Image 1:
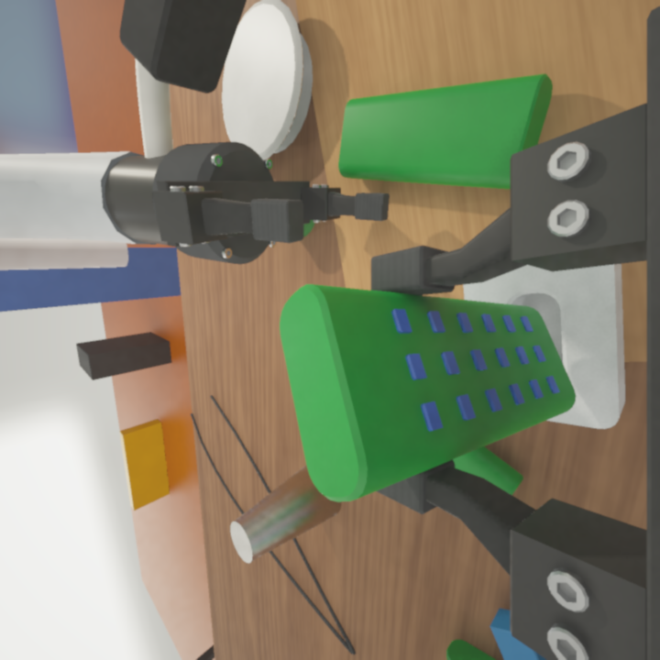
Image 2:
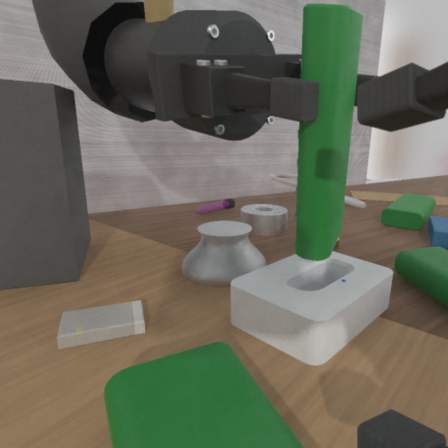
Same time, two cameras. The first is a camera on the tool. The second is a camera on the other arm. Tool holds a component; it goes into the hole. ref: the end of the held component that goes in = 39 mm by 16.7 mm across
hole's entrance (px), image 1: (534, 344)
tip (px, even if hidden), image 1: (533, 359)
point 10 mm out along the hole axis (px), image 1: (526, 349)
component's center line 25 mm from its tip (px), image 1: (500, 363)
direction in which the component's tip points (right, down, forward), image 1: [0.78, 0.00, 0.62]
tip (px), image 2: (319, 240)
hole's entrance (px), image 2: (320, 273)
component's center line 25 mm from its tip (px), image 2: (322, 192)
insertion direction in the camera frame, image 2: [-0.07, 0.96, 0.28]
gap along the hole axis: 15.3 mm
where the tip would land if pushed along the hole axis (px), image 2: (317, 269)
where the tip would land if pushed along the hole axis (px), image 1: (545, 350)
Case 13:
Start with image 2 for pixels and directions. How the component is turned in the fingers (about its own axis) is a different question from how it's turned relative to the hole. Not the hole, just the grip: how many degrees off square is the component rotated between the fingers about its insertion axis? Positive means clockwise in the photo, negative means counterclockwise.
-21.8°
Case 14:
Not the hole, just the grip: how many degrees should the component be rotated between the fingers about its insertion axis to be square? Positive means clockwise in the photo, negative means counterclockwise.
21.8°
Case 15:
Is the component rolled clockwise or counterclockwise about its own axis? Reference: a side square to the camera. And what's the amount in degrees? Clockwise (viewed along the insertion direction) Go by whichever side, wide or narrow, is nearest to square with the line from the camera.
11.7 degrees clockwise
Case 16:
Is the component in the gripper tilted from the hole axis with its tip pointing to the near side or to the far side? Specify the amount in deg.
11.0 degrees to the far side
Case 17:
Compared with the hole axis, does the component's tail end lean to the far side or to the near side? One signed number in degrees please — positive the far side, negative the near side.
-11.0
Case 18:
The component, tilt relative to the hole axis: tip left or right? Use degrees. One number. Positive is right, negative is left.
0.1
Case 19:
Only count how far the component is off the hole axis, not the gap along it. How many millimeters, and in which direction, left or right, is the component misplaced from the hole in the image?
1.7 mm, left
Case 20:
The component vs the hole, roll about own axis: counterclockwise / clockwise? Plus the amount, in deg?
21.8 degrees counterclockwise
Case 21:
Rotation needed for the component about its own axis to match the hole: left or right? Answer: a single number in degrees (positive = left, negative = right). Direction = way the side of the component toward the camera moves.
21.8
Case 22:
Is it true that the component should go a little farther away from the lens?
No
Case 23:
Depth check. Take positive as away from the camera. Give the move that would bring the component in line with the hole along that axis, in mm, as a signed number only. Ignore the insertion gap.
-4.0
